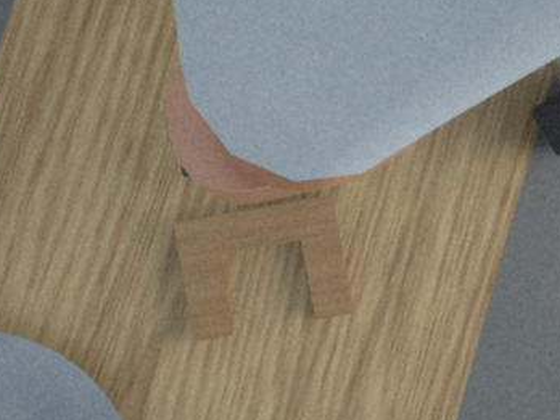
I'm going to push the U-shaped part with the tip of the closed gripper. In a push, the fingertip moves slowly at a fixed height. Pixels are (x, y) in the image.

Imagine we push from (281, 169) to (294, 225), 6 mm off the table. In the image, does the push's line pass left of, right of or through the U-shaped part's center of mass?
Right of it

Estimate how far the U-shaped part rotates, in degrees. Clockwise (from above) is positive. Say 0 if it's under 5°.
13
